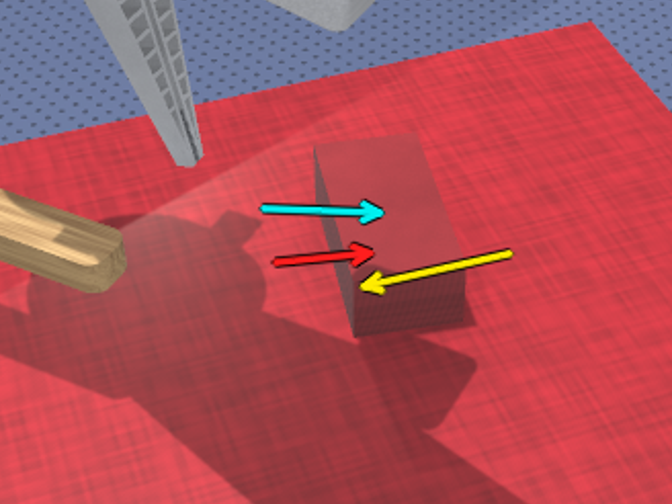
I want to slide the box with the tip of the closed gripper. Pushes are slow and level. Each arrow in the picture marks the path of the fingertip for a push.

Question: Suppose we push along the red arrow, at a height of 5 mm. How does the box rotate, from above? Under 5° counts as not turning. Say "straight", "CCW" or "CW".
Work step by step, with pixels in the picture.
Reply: The push goes from (276, 262) to (369, 253).
In the picture, it goes mostly right.
The center of mass is at (386, 230). Projected to the push's height, it's at (386, 250).
The push's line passes through the center of mass.
Pushing right, through the center of mass, slides it with almost no turn.
Answer: straight
